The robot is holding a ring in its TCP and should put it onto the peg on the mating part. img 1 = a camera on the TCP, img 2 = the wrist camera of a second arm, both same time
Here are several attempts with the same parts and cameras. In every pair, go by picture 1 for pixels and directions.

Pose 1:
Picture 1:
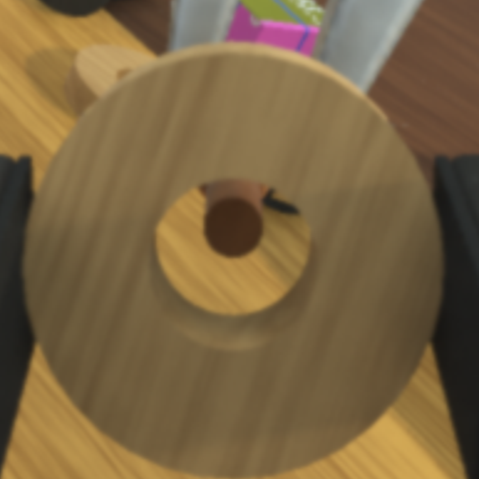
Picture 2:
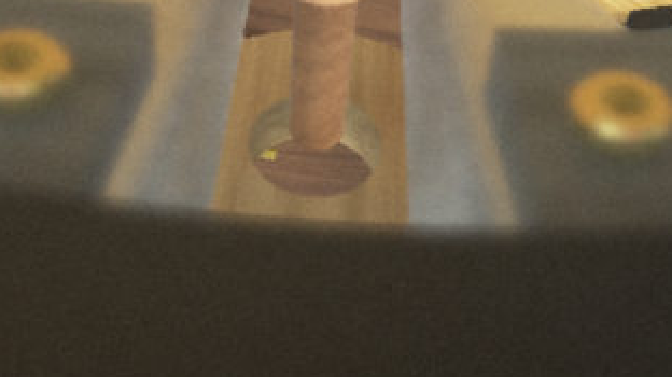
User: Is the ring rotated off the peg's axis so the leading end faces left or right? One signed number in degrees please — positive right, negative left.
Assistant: 0

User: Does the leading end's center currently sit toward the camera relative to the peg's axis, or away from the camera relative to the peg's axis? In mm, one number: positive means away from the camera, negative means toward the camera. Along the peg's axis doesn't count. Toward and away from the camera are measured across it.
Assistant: 0.0

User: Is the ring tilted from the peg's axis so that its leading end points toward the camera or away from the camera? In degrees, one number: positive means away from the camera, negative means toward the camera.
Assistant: 0

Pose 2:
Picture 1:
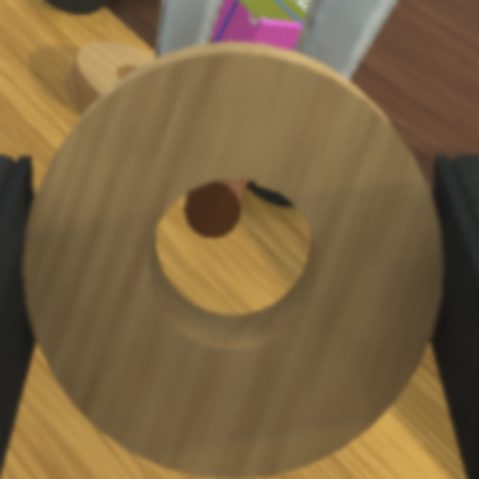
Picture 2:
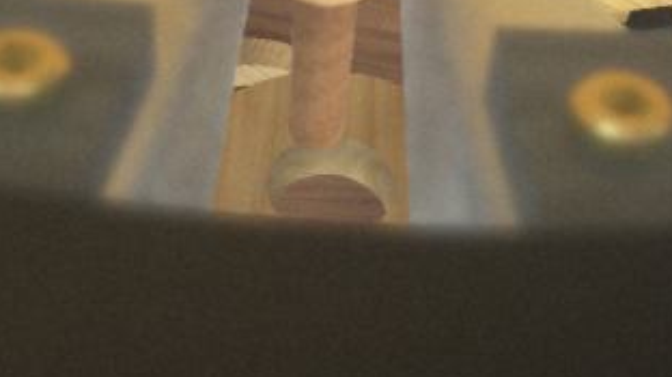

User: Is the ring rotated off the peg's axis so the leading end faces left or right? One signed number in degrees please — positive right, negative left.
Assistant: -1

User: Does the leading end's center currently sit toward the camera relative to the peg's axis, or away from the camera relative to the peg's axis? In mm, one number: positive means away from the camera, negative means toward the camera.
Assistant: -0.3

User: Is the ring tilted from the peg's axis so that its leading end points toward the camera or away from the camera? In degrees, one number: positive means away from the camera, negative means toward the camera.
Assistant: 0

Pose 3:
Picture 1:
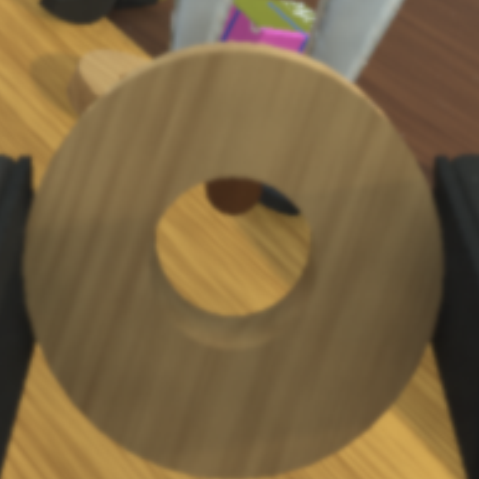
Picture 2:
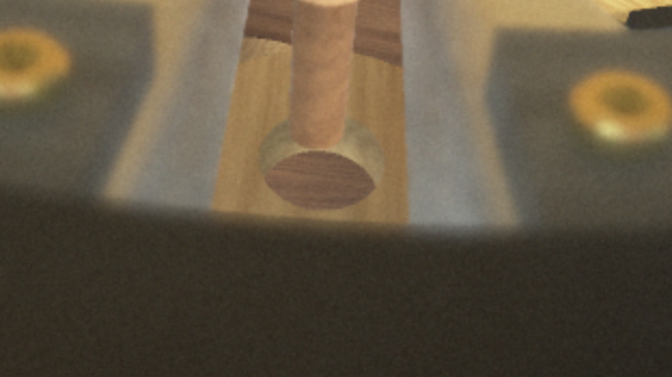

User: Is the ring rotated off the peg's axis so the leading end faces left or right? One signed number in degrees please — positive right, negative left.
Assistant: 0

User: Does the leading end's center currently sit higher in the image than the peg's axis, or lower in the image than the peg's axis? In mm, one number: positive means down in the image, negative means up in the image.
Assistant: +3.3

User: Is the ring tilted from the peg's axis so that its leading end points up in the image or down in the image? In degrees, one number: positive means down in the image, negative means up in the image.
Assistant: 0
